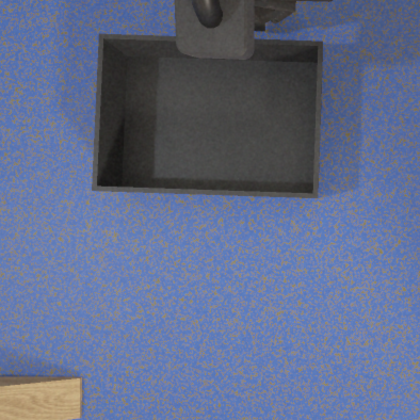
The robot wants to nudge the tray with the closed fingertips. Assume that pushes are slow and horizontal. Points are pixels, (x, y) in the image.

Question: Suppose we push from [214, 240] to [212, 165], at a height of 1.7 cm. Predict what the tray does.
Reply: It slides along with almost no turn.
